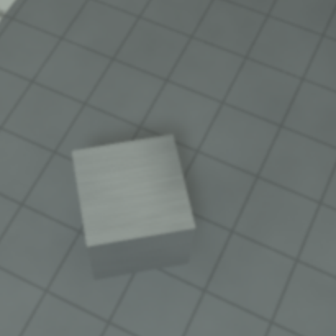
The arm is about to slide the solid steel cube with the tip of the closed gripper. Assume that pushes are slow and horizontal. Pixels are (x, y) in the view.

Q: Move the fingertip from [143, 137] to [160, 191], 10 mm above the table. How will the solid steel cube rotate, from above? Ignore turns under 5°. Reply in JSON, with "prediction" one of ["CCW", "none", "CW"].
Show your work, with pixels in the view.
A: In the view, it goes mostly down.
The center of mass is at [132, 209]. Projected to the push's height, it's at [132, 221].
The push's line passes right of the center of mass.
Pushing down, right of the center of mass, turns it clockwise.
Answer: {"prediction": "CW"}
